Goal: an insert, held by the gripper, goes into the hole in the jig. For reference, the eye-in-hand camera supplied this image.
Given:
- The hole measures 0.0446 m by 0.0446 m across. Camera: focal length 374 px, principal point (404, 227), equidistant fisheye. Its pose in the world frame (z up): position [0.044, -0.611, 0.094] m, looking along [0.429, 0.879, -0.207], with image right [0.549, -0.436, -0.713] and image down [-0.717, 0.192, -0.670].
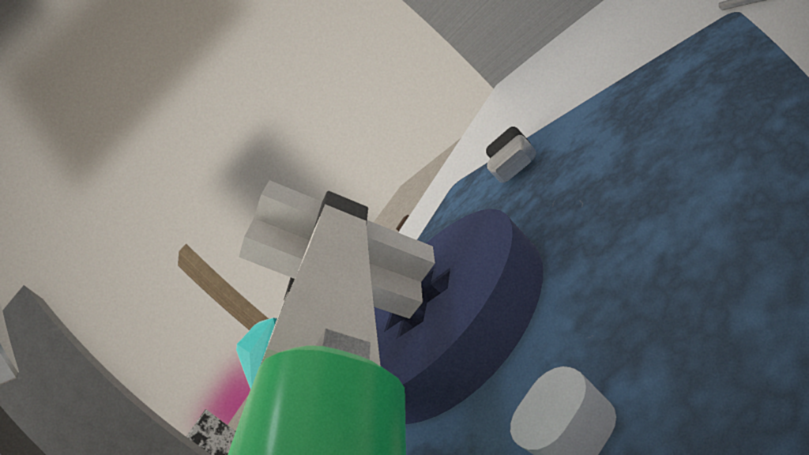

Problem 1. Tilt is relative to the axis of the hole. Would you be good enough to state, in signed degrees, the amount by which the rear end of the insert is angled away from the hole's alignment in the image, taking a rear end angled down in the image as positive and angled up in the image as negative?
+20.5°
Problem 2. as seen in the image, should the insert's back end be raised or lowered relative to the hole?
it should be raised.
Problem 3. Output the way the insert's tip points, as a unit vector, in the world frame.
[0.35, -0.07, -0.94]
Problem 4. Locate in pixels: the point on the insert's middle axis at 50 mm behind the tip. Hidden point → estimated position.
(324, 247)
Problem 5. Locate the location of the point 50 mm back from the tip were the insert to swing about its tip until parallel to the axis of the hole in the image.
(342, 216)
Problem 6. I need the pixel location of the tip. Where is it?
(414, 281)
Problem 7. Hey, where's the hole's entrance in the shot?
(416, 300)
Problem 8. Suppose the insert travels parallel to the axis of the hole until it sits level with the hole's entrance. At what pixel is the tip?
(424, 290)
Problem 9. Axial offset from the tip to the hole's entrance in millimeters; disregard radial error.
7.5 mm
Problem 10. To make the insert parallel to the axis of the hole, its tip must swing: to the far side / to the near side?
Near side
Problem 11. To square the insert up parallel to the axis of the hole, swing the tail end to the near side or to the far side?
Far side
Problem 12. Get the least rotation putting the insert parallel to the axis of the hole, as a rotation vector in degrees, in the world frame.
[4, 20, 0]
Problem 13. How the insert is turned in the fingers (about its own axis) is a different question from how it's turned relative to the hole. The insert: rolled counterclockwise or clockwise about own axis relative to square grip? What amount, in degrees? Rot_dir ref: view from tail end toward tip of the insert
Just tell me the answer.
0.0°
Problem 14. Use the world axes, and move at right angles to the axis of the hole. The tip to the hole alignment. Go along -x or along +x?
-x
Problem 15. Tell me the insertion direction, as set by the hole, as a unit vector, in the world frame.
[0.00, 0.00, -1.00]
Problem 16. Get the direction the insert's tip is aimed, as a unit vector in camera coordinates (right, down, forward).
[0.89, 0.36, 0.28]
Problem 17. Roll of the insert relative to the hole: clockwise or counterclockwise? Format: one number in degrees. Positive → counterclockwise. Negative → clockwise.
-0.3
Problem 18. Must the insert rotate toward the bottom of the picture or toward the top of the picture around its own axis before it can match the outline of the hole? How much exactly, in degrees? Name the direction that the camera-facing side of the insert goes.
Up, 0.3°
